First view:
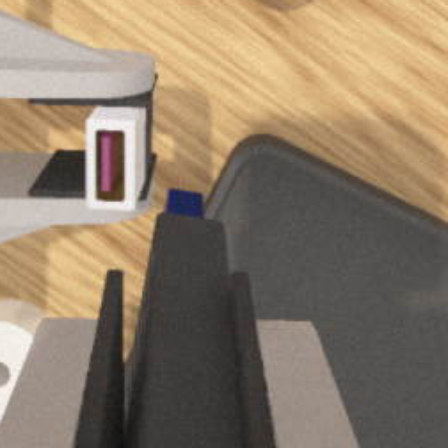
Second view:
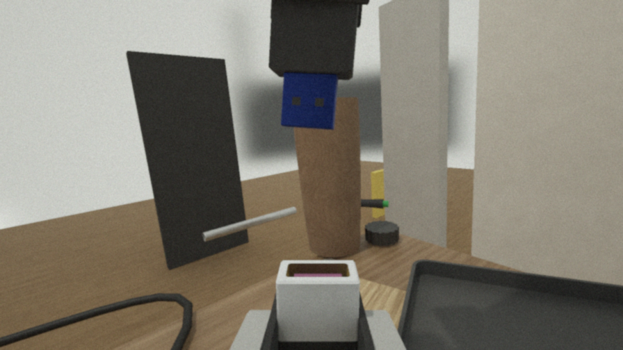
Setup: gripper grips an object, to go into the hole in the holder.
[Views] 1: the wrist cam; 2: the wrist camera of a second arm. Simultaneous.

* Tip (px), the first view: [177, 232]
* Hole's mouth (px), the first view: [110, 166]
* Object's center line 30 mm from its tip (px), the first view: [175, 413]
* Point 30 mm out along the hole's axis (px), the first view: [66, 250]
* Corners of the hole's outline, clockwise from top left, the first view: [95, 129], [125, 130], [124, 202], [95, 200]
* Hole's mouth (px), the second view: [317, 269]
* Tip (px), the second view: [307, 127]
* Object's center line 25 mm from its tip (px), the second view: [315, 15]
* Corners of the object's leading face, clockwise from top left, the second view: [280, 125], [332, 129], [334, 130], [285, 126]
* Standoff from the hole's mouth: 28.1 mm
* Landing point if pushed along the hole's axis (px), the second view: [308, 239]
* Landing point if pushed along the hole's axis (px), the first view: [192, 156]
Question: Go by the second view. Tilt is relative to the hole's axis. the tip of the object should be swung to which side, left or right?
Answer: right
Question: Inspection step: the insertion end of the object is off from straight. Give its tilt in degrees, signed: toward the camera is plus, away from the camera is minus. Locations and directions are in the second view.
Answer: 4.8°
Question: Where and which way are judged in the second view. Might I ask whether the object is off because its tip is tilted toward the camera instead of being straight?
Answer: Yes
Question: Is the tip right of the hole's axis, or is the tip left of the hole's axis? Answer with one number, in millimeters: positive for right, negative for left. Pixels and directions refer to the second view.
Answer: -2.1
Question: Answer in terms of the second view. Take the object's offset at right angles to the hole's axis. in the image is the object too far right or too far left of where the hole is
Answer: too far left
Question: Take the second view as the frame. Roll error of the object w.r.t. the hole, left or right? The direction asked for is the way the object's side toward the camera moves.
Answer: Left
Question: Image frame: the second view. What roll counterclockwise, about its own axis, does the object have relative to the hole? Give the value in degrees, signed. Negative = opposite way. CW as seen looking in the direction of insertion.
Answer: -9.0
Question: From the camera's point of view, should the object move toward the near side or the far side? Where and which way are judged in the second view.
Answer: Toward the near side.
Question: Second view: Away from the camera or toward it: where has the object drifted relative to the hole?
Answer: Away from it
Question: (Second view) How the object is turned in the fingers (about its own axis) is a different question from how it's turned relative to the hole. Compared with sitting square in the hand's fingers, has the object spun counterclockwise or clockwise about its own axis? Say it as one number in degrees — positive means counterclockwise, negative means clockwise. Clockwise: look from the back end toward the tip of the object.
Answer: -9.0
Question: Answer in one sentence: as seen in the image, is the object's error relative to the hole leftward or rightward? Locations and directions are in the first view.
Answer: Its error is rightward.
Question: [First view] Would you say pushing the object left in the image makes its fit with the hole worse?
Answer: No
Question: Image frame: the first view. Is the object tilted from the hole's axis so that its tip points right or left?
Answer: Left
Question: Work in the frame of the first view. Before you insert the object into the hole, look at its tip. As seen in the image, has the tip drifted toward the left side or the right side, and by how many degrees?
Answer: The left side, 6.0 degrees
